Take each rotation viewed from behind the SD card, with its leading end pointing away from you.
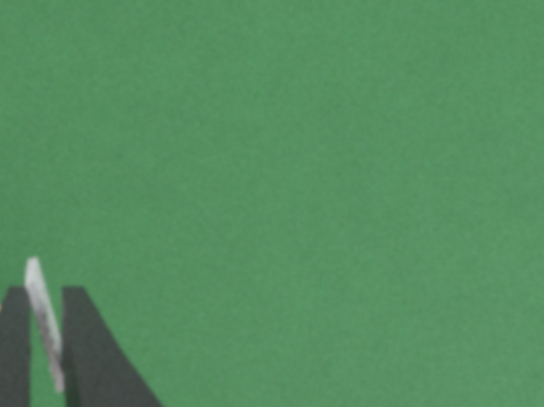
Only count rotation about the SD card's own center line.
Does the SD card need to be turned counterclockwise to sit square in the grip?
no
